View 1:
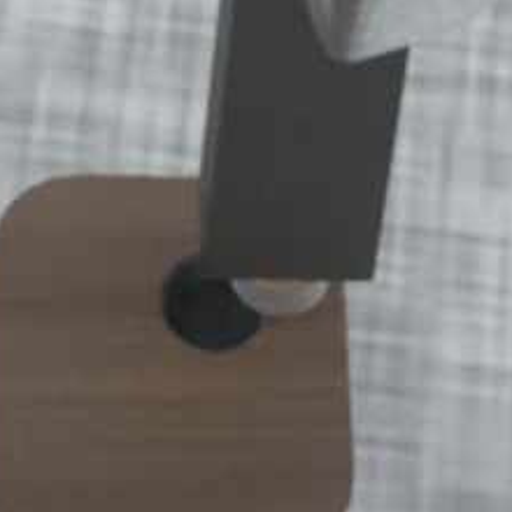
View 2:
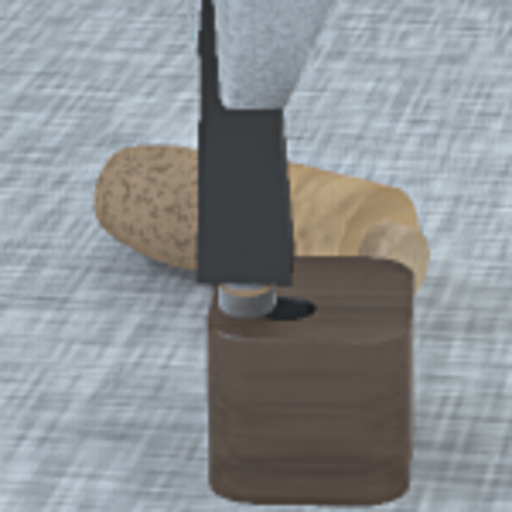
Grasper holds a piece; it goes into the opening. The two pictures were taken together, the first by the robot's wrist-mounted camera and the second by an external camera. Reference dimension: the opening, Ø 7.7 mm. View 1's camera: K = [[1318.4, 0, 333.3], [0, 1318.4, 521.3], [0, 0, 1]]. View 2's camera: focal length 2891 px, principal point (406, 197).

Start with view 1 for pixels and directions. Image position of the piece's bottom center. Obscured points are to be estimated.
(278, 276)
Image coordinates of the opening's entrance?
(215, 301)
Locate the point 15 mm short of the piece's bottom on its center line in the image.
(297, 143)
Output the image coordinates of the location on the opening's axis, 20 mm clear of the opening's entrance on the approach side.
(226, 170)
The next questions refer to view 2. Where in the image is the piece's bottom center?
(247, 304)
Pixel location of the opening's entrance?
(284, 308)
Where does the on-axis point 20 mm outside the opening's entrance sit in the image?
(283, 164)
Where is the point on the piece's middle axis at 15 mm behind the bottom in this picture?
(244, 204)
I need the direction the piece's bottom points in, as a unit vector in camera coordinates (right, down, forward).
[0.00, 0.87, 0.50]
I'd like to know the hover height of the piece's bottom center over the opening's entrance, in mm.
1.1
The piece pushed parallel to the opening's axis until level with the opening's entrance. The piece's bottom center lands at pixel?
(247, 312)
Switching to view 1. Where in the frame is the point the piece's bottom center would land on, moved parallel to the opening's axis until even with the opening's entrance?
(277, 282)
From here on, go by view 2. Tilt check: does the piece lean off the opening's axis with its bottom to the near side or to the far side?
far side
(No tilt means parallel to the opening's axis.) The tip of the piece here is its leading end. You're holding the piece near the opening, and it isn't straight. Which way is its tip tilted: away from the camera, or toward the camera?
away
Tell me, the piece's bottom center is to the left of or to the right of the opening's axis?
left
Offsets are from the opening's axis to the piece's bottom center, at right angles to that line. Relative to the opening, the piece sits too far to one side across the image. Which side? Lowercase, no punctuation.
left
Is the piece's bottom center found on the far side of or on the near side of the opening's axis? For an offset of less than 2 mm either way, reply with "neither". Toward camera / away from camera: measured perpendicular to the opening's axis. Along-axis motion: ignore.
neither
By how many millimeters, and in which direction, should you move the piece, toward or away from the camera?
1.2 mm away from the camera
